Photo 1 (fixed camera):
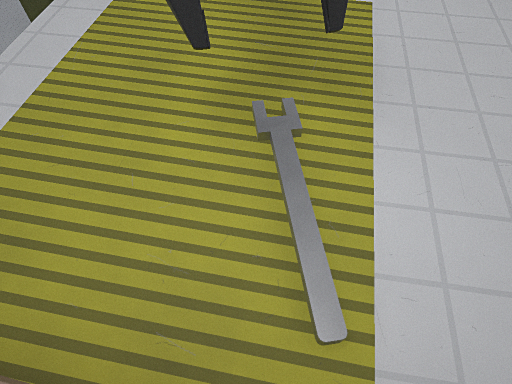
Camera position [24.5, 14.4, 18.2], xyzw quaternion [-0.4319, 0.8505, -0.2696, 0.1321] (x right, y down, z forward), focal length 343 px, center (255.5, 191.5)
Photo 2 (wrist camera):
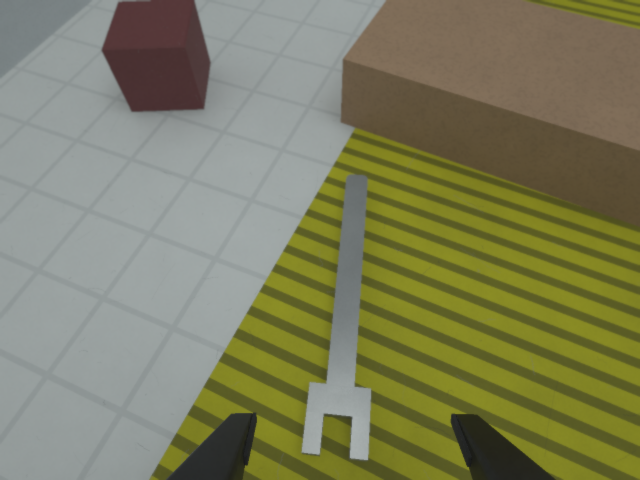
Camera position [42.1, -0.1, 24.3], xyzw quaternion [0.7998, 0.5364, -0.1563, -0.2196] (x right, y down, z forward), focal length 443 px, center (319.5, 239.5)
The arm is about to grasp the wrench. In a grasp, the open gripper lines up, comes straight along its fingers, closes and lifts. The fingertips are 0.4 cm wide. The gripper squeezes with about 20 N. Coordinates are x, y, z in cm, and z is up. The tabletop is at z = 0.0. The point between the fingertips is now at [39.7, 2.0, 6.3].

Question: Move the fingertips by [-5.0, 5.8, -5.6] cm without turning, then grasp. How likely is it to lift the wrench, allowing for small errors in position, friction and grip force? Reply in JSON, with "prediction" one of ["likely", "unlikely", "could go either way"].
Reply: {"prediction": "unlikely"}
